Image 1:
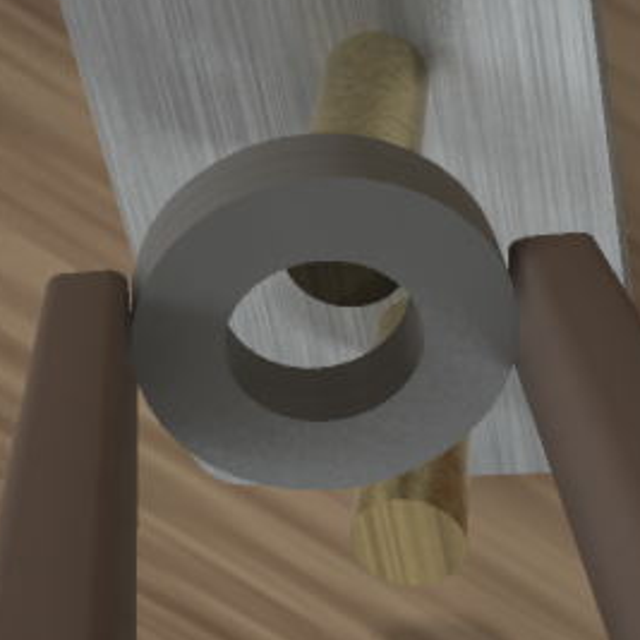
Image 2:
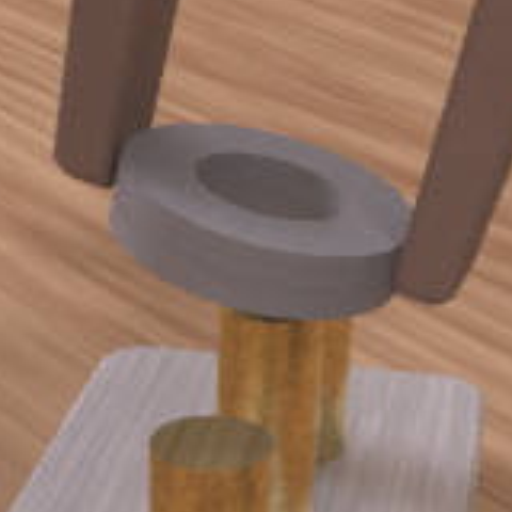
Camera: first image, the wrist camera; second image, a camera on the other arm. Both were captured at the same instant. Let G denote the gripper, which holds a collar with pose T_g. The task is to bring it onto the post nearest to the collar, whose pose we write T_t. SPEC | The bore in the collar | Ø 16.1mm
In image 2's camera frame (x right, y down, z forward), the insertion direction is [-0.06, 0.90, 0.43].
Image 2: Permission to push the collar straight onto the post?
Not yet. Swing the collar's back end 11° to the left and 4° away from the viewer, pivoting on its leading end. Shift the collar 1.9 mm to the right. Then guide it straight on.
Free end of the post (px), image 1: [345, 254]
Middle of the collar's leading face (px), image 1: [315, 292]
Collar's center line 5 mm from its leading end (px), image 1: [320, 326]
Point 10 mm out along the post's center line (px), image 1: [333, 321]
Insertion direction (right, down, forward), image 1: [0.23, -0.50, 0.83]
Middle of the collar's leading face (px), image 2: [255, 248]
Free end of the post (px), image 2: [271, 302]
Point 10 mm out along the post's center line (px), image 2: [274, 214]
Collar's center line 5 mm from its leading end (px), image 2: [265, 206]
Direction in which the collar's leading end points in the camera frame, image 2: [-0.26, 0.85, 0.47]
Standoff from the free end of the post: 5.9 mm
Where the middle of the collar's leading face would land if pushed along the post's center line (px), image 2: [253, 299]
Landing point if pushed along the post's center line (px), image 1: [322, 254]
